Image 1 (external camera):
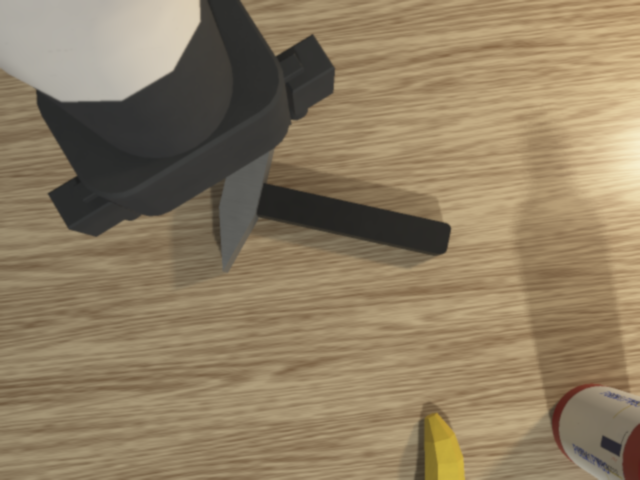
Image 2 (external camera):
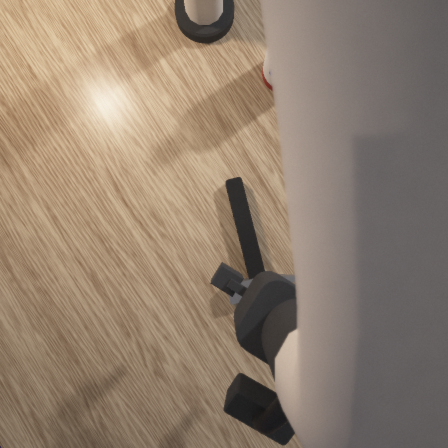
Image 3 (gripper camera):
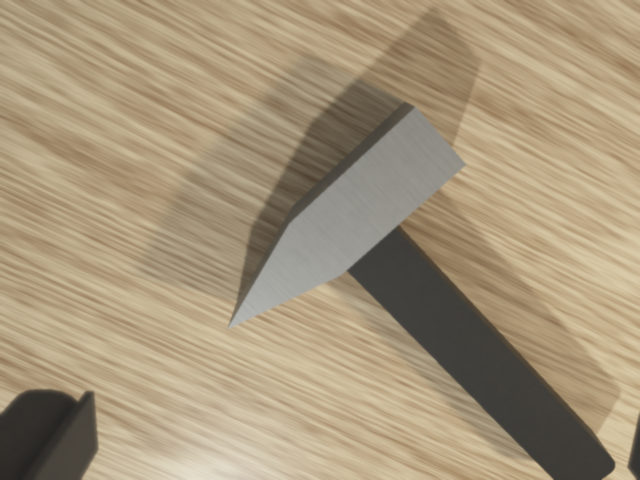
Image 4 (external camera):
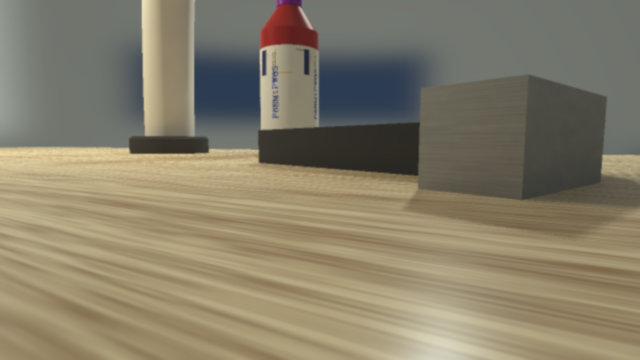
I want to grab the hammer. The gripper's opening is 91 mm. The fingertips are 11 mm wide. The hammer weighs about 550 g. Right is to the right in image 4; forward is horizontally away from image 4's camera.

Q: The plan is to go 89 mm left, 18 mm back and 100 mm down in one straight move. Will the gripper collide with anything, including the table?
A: No.
